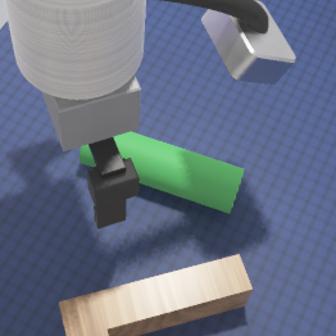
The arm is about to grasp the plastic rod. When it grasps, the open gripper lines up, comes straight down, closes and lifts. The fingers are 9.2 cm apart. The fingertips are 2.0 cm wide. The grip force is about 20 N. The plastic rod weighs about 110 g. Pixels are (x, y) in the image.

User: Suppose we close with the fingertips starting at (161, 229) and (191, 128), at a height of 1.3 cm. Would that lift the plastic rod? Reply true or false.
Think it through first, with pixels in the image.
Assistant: Way in: clear.
The fingers overlap it by 2.2 cm from their tips.
Width at the pads: 3.6 cm
Once gripped, the pads press on it head-on.
Weight: about 110 g
Center of mass: (161, 166), 1.3 cm horizontally from the middle of where it's gripped
The pads can hold that.
Answer: true
